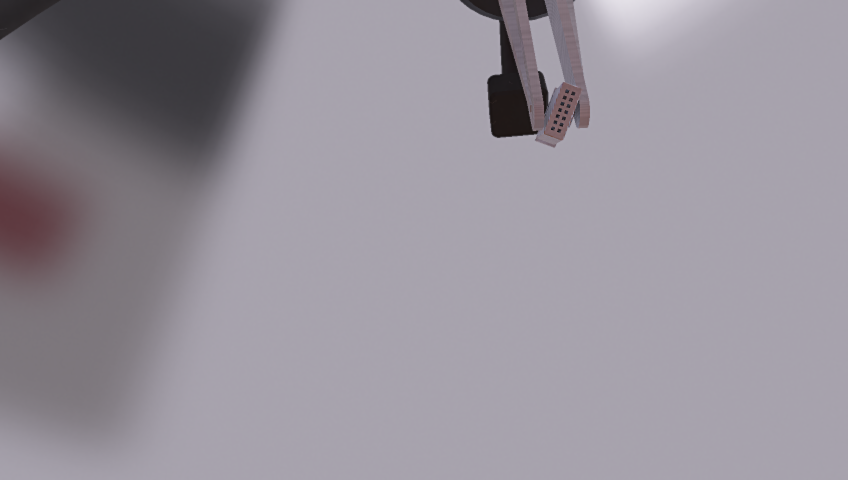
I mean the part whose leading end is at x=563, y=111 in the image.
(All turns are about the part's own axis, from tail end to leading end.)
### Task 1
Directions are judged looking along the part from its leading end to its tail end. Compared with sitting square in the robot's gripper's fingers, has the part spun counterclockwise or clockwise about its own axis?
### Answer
clockwise
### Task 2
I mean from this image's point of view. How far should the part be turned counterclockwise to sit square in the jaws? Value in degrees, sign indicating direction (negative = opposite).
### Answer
23
